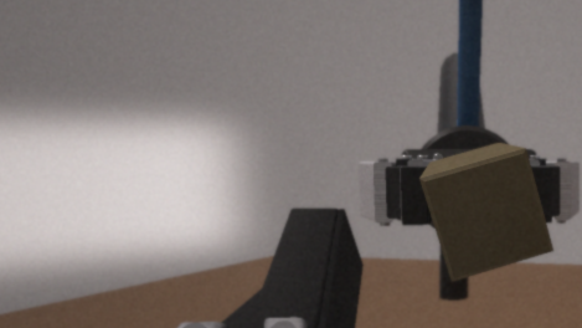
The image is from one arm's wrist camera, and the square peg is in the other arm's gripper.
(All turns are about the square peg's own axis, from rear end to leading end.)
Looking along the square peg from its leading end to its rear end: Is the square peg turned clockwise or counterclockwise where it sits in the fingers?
counterclockwise

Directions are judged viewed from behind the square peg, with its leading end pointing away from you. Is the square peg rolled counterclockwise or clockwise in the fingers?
clockwise
